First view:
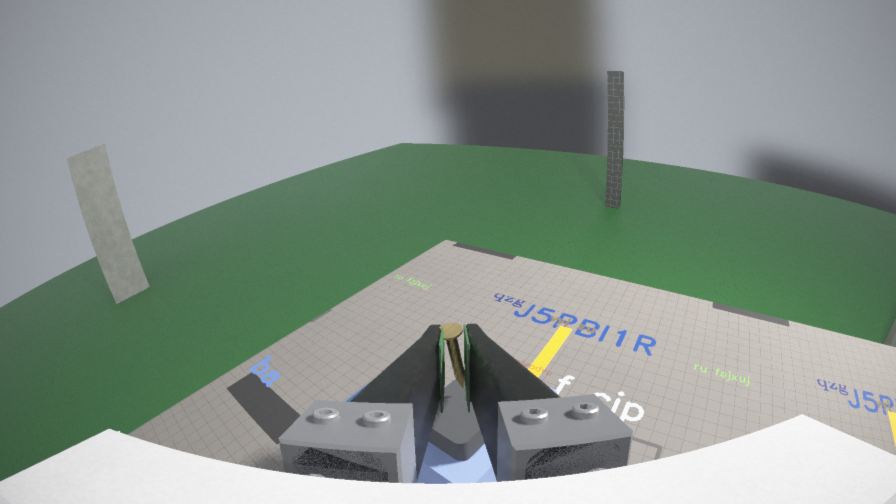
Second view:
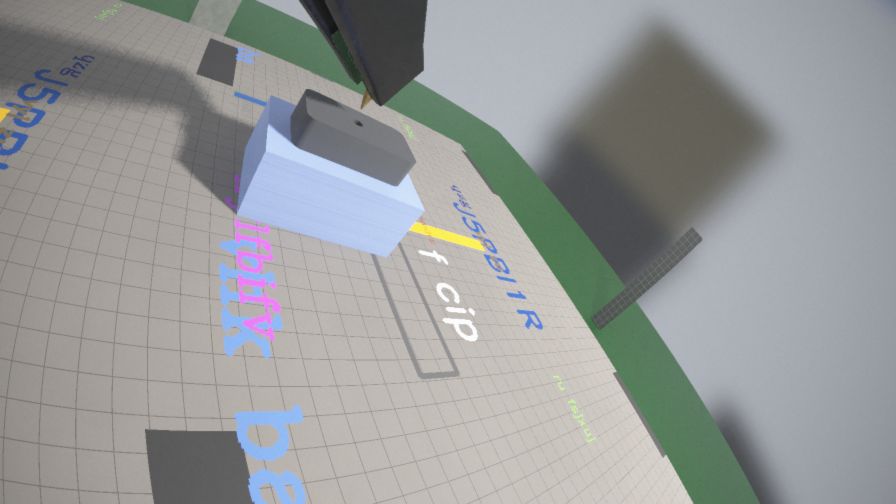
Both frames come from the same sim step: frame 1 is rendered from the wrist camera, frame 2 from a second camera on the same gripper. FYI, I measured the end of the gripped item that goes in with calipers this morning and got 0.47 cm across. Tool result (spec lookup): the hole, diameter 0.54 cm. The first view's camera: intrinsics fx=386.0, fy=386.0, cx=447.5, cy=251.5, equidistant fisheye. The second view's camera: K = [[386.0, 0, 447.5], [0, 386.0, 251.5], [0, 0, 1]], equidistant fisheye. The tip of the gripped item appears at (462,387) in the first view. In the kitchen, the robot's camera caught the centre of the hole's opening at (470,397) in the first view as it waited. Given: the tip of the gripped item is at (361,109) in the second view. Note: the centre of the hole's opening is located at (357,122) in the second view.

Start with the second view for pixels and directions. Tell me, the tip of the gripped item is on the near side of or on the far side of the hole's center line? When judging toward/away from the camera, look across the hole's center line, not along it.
far side

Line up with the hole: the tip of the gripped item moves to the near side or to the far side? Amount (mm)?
near side, 3.3 mm

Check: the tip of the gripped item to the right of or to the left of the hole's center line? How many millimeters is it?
left, 1.8 mm

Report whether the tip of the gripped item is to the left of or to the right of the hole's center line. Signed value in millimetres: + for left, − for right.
1.8

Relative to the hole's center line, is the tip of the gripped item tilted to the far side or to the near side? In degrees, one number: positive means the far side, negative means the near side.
-3

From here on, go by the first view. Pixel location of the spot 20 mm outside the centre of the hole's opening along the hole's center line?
(468,364)

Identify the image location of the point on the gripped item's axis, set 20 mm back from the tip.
(454,353)

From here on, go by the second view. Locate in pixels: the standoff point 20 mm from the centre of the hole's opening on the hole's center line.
(385,82)

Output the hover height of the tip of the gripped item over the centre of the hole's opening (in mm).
4.5 mm

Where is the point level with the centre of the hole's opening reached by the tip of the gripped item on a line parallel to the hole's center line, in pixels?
(355,118)

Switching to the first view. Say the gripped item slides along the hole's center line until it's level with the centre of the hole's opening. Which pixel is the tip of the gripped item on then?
(463,394)
